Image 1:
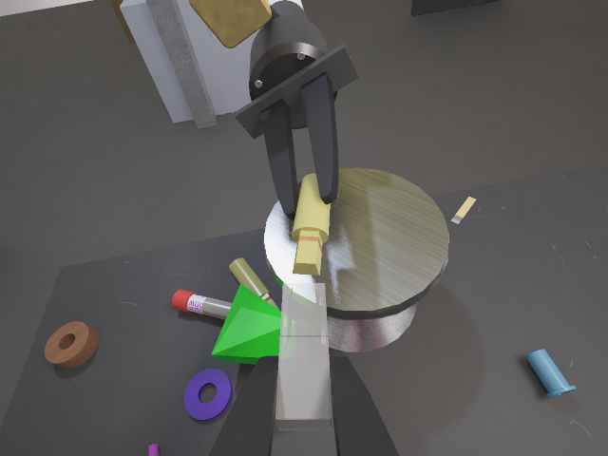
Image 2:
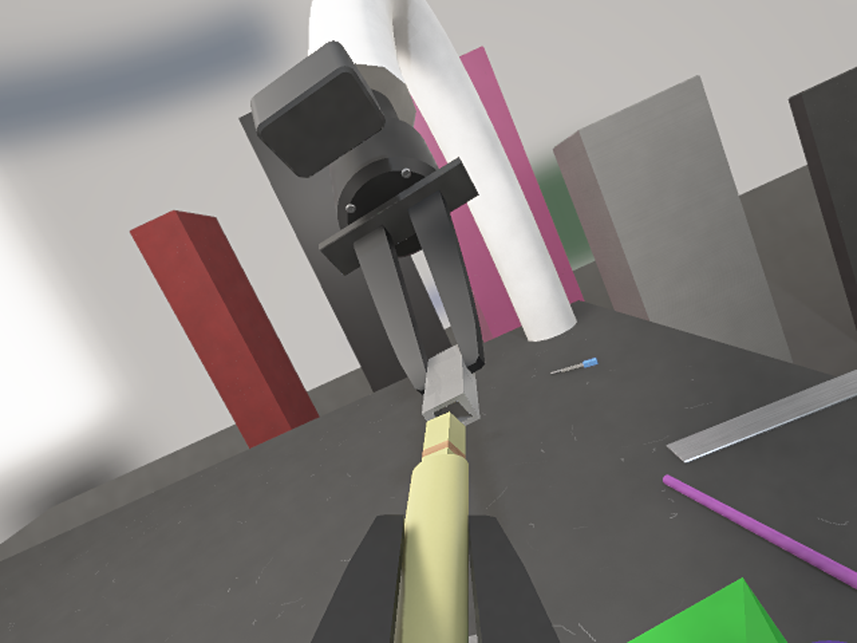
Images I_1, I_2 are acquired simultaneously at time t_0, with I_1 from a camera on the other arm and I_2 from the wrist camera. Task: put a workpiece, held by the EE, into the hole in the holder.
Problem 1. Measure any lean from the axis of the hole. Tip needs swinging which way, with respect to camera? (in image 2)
Away from the camera.
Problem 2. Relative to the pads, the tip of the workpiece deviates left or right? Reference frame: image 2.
right
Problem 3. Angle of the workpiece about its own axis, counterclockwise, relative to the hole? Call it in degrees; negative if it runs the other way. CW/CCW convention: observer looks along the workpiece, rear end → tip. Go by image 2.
-1
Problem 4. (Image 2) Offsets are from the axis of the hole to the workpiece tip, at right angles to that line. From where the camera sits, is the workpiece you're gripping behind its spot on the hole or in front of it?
In front
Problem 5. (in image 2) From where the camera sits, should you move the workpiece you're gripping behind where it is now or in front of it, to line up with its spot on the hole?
Behind
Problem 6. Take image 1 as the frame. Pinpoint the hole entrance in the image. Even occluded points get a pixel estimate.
(304, 291)
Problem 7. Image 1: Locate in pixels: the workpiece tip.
(305, 269)
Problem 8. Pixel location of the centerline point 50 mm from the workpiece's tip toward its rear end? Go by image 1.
(314, 198)
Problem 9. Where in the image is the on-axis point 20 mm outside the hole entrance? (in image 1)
(304, 252)
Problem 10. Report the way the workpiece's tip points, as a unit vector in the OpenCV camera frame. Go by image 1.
[-0.09, 0.62, -0.78]
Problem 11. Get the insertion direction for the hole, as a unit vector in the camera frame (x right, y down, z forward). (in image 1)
[0.00, 0.70, -0.72]
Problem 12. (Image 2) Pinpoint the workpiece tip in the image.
(443, 424)
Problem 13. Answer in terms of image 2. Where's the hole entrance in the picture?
(450, 416)
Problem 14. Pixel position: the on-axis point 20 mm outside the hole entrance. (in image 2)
(450, 452)
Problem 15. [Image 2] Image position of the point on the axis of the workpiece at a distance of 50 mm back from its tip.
(431, 578)
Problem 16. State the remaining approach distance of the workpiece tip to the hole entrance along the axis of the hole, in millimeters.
8.5 mm
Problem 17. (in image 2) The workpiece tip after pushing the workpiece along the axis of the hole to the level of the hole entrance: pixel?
(444, 410)
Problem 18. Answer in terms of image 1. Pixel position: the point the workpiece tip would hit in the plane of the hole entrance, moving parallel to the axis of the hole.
(305, 287)
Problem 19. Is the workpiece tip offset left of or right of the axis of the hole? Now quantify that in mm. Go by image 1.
right, 0.7 mm
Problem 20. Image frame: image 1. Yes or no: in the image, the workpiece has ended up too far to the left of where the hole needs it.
No
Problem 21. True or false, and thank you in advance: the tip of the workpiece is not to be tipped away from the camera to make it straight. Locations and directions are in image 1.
False
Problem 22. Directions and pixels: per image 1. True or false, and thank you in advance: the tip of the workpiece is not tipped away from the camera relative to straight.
True
